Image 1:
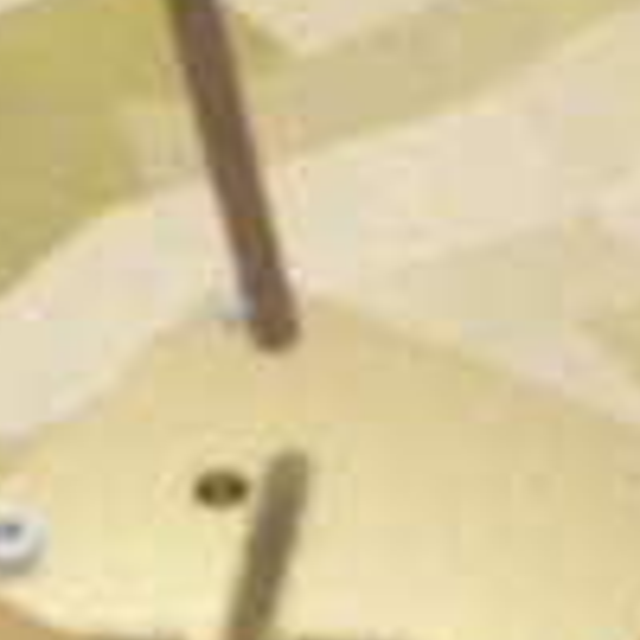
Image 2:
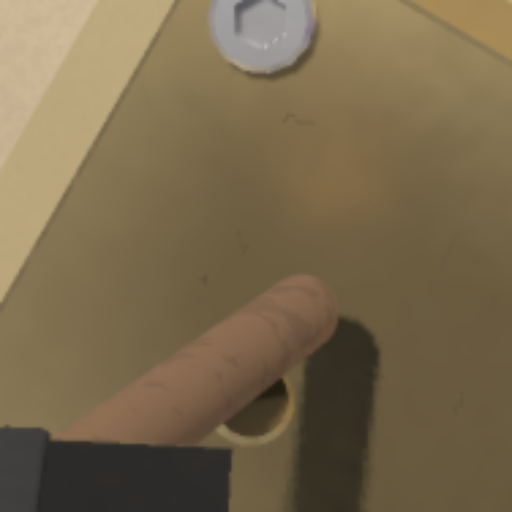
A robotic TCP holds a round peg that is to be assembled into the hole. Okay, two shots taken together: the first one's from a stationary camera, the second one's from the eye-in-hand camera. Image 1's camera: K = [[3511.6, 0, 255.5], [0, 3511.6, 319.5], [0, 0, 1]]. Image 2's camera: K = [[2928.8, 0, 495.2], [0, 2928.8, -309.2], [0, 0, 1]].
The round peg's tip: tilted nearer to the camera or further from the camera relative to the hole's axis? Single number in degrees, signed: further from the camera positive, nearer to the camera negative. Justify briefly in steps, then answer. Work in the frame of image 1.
If it were straight, the round peg would be seen about 49° from end-on
It's seen about 51° from end-on
Its back end leans 51 - 49 = 2° further from the camera, so its tip points nearer to the camera
So: -2

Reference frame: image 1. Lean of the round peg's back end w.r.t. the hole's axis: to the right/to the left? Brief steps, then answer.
Tip at (278, 340)
30 mm back along its center line: (208, 68)
If it were straight, that would be at (265, 65)
The difference has a component of 56.6 px to the left
At about 12.14 px/mm, that's 56.6 / 12.14 = 4.7 mm
Its back end leans asin(4.7 / 30) = 9° that way, so its tip points to the right
So: left

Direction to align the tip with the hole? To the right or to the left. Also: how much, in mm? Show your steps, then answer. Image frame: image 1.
Tip at (278, 340), hole at (221, 488)
Gap along the axis ≈ 10.4 mm
Pushed straight in, it lands at (282, 428)
Its miss has a component of 64.2 px to the right
Scale that way ≈ 11.24 px/mm
Offset = 64.2 / 11.24 = 5.7 mm
So: 5.7 mm left

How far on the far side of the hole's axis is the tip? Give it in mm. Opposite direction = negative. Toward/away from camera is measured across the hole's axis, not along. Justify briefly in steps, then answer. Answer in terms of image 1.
Image 1: tip at (278, 340), hole at (221, 488)
Image 2: tip at (304, 310), hole at (249, 400)
Let g be the gap along the axis, d the offset away from image 1's camera, and s the offset to the right in image 1
s ≈ 5.7 mm
In image 1 it looks 12.6 mm out along the axis: 0.73 g + 0.69 d - 0.01 s = 12.6
In image 2 it looks -6.1 mm out along the axis: 0.28 g - 0.76 d - 0.59 s = -6.1
Solving: g = 10.3 mm, d = 7.4 mm
So: 7.4

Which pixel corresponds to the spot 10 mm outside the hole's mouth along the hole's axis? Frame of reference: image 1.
(215, 404)

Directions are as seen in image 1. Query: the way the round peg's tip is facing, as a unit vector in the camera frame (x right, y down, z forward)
[0.19, 0.75, 0.63]

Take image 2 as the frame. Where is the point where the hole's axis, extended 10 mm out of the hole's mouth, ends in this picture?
(224, 441)

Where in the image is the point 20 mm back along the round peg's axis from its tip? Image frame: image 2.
(196, 390)

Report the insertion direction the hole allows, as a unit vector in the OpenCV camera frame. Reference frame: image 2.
[0.07, 0.00, 1.00]

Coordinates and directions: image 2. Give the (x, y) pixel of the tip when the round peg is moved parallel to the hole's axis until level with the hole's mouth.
(325, 275)
